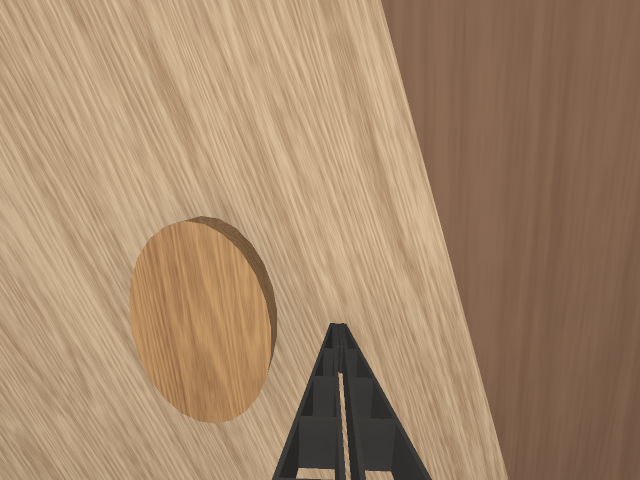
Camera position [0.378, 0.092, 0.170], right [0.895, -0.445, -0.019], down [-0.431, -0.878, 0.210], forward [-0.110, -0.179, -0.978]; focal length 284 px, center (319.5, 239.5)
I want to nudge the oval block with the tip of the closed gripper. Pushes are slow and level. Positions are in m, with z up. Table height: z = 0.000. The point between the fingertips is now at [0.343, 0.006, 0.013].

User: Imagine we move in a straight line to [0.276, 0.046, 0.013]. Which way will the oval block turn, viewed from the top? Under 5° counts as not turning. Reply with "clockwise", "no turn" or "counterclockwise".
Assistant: no turn
